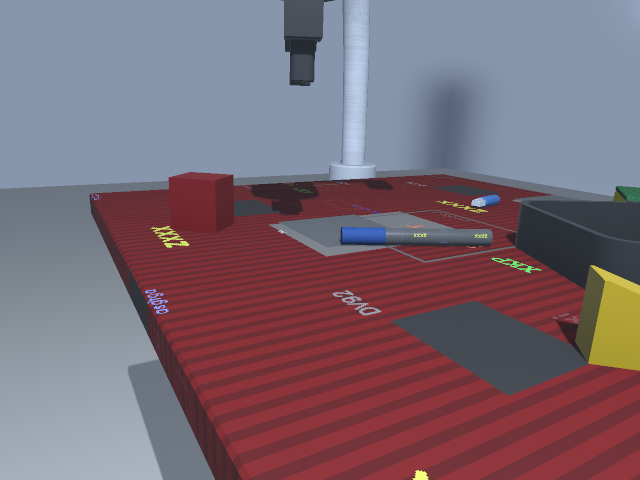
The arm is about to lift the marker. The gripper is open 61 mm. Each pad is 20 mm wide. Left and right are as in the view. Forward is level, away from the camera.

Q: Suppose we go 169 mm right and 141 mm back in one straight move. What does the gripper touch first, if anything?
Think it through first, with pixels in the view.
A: Path of the gripper's tip: (300, 83) to (560, 81)
Height above the table: 141 mm to 141 mm
Nothing is in the way.
Answer: Nothing
